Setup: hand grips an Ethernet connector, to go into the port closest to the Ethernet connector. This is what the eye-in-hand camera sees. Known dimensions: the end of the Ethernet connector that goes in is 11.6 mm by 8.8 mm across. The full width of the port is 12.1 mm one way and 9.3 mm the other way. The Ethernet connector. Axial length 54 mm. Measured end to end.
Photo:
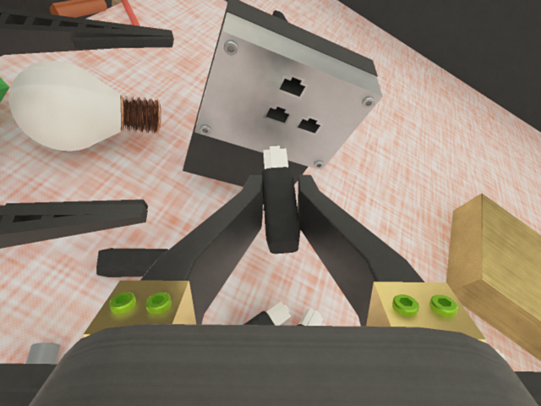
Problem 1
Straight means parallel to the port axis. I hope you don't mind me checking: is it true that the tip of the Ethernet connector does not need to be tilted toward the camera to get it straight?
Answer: Yes
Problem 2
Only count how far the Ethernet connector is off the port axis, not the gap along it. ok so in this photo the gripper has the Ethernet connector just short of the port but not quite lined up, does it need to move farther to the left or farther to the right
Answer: farther to the right
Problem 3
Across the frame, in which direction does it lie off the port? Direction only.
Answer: left
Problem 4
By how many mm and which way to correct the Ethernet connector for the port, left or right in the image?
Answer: 1 mm right
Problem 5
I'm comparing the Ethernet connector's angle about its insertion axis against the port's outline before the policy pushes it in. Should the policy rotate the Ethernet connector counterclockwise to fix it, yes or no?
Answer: No.
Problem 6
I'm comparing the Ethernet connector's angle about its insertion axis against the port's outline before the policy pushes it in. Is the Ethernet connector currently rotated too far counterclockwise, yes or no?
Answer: Yes.
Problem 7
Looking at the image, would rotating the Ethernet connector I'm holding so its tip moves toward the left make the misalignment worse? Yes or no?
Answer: Yes
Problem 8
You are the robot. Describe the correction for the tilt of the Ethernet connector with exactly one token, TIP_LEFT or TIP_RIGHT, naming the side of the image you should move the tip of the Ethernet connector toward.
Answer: TIP_RIGHT
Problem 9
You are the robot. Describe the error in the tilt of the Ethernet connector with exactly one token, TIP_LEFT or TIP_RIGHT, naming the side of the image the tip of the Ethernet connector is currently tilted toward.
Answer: TIP_LEFT
